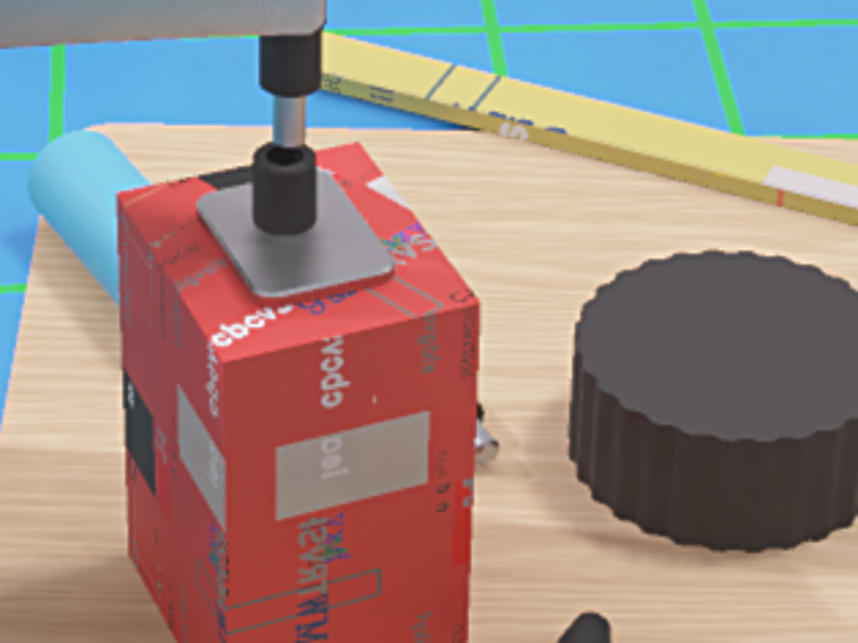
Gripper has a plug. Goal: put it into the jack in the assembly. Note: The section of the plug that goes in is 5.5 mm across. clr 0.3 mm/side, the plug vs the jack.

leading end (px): [288, 142]
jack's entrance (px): [284, 155]
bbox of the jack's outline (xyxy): [265, 145, 303, 166]
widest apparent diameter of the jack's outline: 38 px
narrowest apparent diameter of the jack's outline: 21 px
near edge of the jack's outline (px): [284, 166]
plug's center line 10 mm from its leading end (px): [290, 88]
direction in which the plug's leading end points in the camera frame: [-0.04, 0.85, 0.52]
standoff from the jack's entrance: 2 mm
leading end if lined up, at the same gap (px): [284, 145]
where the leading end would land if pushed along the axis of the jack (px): [288, 152]

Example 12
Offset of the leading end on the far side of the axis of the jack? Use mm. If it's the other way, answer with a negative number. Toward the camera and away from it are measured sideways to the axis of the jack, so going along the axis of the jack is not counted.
+1

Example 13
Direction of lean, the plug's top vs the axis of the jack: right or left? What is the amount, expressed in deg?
1 degree right
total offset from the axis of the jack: 1 mm
